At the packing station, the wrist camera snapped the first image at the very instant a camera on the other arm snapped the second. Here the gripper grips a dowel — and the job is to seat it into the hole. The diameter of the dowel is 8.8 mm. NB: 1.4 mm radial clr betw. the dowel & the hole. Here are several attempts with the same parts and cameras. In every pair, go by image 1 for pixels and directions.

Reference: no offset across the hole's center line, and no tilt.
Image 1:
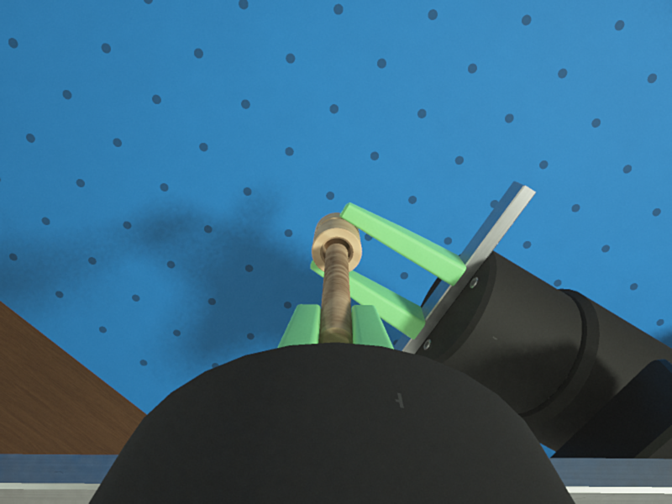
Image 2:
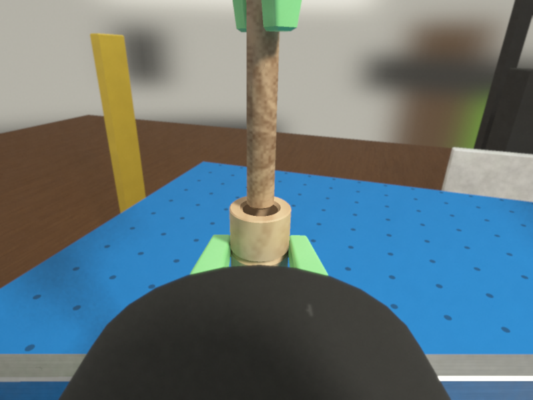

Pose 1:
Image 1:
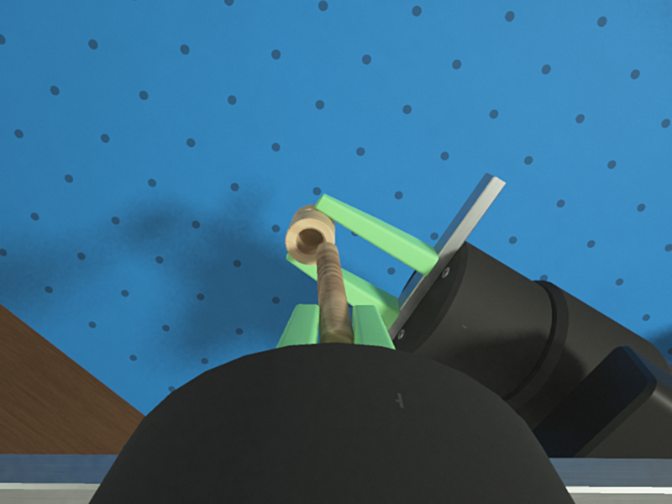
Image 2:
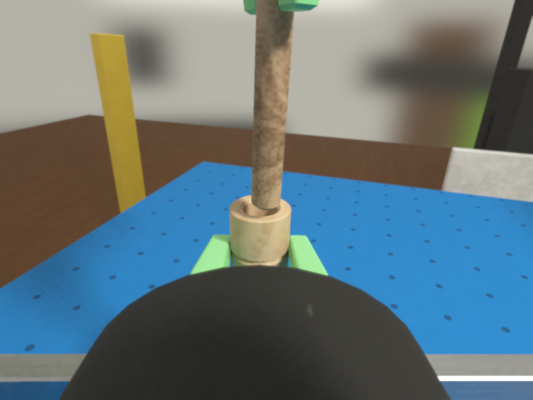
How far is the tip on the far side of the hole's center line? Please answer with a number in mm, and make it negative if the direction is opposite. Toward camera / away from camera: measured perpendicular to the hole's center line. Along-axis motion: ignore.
1.2
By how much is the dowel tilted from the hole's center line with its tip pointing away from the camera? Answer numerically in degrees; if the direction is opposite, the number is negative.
0
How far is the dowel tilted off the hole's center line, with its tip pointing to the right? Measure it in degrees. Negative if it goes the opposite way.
-4
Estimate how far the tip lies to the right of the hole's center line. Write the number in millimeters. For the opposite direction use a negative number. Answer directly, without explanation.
7.3
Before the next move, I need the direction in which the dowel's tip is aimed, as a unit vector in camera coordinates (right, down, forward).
[-0.07, -0.34, 0.94]

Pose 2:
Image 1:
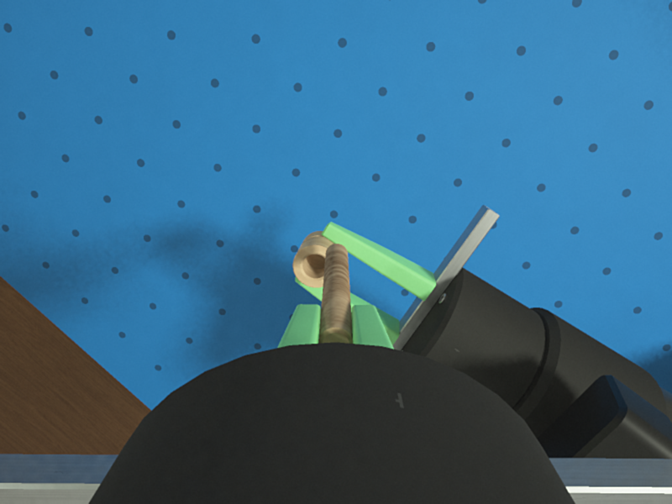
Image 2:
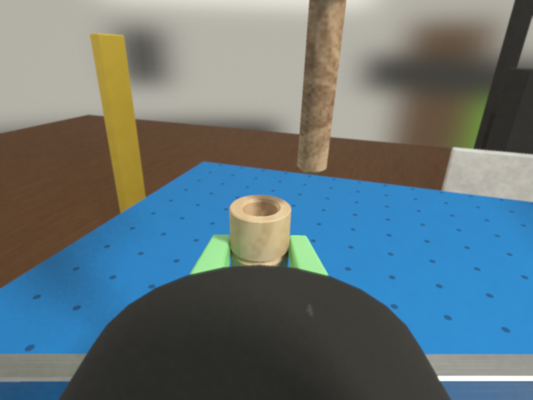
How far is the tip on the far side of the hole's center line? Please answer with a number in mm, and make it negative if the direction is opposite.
-14.0
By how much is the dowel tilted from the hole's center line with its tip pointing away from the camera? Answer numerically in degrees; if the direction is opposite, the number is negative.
-1
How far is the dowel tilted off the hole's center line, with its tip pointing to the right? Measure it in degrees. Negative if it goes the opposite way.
-4
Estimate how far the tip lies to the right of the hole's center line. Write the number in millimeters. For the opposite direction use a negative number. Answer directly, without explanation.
6.9
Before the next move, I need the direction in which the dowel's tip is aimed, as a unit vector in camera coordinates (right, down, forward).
[0.00, -0.33, 0.94]
